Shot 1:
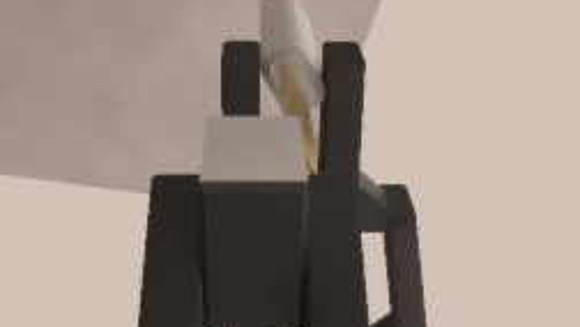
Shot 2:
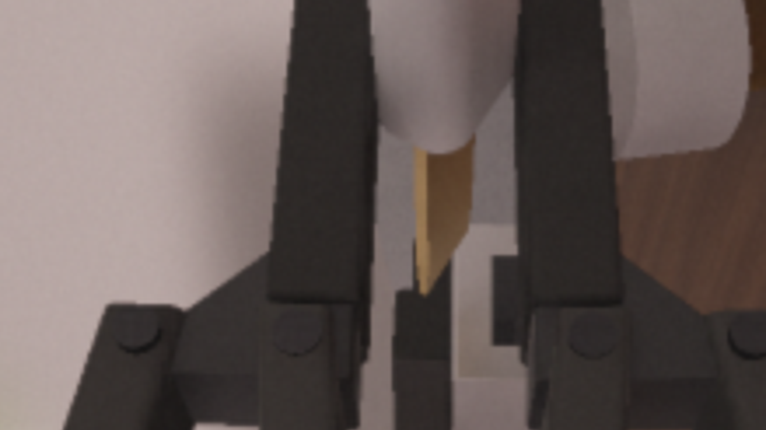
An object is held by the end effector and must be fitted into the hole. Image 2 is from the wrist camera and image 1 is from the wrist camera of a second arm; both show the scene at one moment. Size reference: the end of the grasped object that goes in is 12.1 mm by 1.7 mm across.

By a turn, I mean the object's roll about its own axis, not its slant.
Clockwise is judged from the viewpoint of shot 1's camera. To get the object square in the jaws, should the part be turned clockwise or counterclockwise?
clockwise

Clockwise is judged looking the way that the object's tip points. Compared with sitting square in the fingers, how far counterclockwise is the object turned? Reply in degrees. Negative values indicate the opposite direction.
-29

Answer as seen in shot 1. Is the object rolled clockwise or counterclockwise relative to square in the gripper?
counterclockwise

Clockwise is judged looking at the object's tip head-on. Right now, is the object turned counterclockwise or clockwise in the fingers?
counterclockwise
